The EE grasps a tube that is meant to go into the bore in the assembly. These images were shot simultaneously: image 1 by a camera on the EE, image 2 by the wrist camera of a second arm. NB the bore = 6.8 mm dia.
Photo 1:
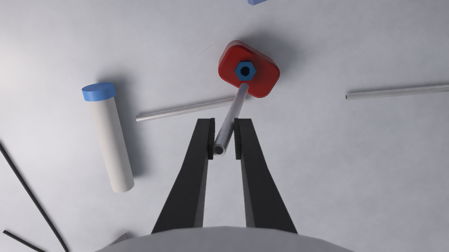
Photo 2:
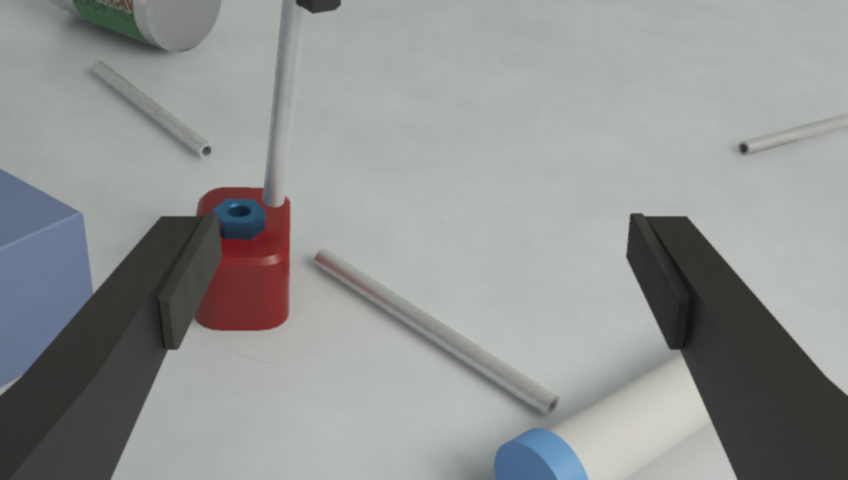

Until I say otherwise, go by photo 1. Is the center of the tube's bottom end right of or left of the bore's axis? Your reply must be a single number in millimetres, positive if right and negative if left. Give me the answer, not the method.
-3.2
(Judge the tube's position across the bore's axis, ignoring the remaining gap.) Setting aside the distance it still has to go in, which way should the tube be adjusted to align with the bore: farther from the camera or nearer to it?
Nearer
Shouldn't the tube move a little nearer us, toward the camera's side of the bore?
Yes
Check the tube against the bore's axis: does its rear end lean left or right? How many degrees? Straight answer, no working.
Left, 10°
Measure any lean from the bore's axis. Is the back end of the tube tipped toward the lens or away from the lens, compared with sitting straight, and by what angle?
Toward the lens, 3°
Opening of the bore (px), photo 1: (245, 71)
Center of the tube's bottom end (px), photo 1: (244, 86)
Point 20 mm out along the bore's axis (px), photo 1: (247, 78)
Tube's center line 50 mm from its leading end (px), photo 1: (234, 111)
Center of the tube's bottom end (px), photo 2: (273, 200)
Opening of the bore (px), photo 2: (239, 210)
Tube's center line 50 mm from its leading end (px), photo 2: (288, 58)
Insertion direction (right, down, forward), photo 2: [-0.08, 0.84, 0.54]
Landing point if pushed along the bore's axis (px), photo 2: (273, 202)
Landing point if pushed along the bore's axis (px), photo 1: (244, 86)
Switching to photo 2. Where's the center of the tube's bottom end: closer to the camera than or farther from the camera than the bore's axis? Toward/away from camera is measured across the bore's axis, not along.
Farther
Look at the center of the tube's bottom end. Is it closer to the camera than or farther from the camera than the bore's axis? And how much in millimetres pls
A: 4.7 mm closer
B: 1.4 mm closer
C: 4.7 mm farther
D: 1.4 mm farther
C
